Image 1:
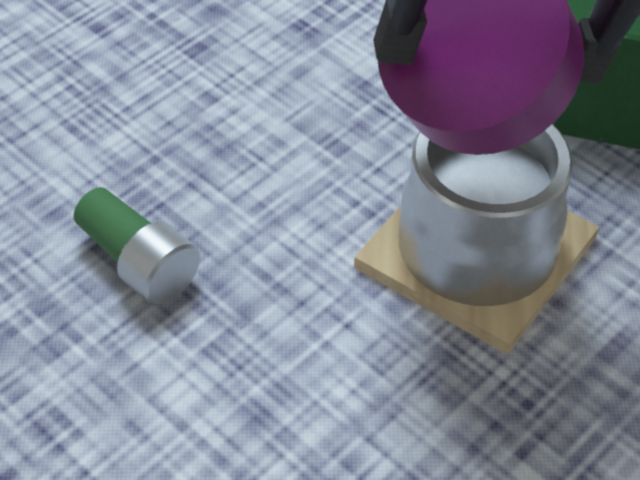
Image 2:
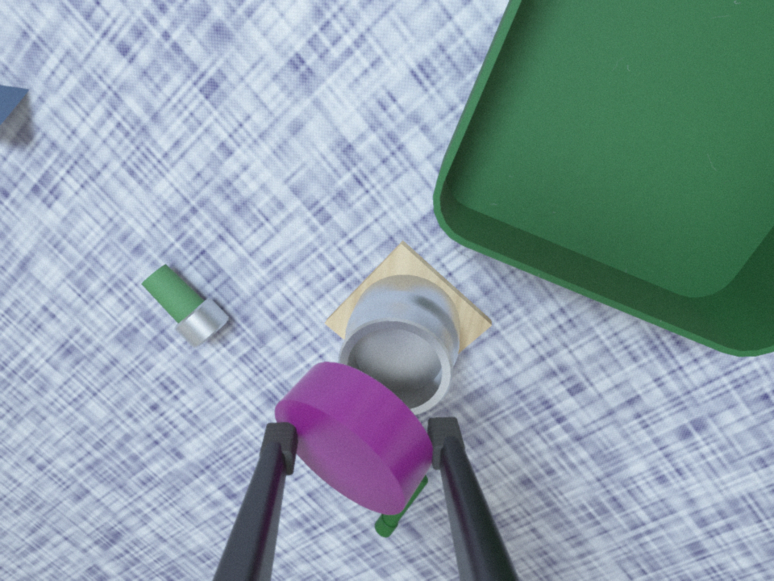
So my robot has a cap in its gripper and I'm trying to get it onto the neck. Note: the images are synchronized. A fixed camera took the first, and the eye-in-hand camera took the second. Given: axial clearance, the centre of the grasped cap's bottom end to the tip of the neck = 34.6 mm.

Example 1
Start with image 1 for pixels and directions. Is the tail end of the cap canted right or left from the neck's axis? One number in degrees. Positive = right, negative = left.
-19

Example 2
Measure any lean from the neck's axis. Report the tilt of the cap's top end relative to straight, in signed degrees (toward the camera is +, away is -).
+25°

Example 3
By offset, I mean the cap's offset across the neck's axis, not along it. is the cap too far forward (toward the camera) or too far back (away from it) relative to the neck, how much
too far back, 1 mm

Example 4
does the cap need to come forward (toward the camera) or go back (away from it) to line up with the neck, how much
forward, 1 mm

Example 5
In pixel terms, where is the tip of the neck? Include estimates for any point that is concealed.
(492, 154)

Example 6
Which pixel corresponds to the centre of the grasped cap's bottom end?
(489, 65)

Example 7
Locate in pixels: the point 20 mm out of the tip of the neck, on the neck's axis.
(500, 106)

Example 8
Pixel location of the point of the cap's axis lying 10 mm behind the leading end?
(479, 50)

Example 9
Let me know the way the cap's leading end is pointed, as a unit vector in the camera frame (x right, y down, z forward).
[0.39, 0.28, 0.88]

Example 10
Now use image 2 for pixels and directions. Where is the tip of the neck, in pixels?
(394, 370)

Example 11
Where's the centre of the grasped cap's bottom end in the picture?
(367, 418)

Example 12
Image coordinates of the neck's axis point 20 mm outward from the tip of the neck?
(387, 399)

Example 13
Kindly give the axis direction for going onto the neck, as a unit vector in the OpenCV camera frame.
[0.15, -0.40, 0.90]

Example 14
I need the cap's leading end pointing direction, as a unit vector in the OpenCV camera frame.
[0.55, -0.59, 0.59]

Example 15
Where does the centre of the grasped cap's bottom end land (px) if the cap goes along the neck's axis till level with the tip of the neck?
(383, 365)

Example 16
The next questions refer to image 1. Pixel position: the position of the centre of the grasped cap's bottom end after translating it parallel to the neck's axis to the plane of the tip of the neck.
(476, 150)
